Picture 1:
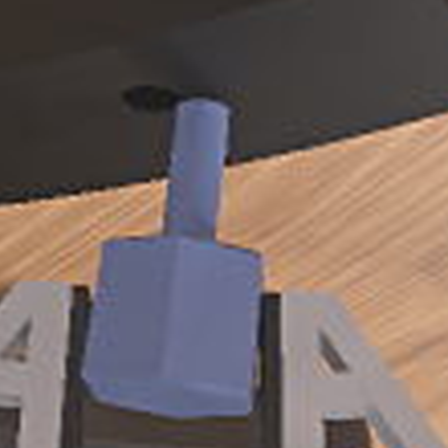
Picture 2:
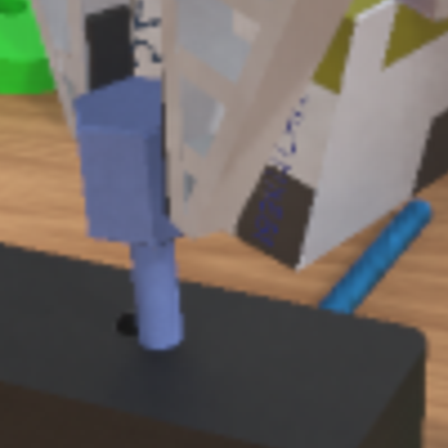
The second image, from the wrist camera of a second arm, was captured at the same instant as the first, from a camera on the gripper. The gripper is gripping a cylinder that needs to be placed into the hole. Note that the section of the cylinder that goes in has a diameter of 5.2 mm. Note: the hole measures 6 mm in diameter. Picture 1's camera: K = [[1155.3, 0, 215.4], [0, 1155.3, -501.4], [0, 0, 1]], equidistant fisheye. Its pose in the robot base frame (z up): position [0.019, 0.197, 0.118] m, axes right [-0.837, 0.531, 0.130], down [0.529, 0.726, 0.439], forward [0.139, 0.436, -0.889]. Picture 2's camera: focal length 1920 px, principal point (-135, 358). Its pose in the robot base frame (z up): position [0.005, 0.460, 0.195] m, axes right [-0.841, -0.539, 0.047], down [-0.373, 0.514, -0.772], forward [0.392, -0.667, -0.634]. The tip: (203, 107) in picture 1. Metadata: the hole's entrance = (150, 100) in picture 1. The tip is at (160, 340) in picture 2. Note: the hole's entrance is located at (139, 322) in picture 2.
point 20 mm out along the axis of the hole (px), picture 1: (133, 282)
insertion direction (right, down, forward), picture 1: [0.04, -0.54, 0.84]
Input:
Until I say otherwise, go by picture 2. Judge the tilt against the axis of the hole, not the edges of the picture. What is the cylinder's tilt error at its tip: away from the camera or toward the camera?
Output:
The tip is off by 2° toward the camera.
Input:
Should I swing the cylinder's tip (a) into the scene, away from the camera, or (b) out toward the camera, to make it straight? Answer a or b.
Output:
a
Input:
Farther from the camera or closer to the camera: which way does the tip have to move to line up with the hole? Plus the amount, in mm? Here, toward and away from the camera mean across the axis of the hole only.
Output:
farther, 5 mm
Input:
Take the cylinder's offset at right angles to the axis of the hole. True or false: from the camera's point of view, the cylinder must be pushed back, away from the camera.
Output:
True
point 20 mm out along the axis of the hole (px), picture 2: (131, 178)
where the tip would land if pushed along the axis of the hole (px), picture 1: (204, 105)
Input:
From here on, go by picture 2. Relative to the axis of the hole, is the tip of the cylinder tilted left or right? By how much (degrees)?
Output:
right, 2 deg
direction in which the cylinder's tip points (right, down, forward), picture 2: [0.16, 0.85, 0.50]
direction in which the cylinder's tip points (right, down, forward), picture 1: [0.09, -0.55, 0.83]
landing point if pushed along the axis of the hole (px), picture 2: (160, 342)
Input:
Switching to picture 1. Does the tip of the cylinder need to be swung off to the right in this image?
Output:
No.
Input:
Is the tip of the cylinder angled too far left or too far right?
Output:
Too far right
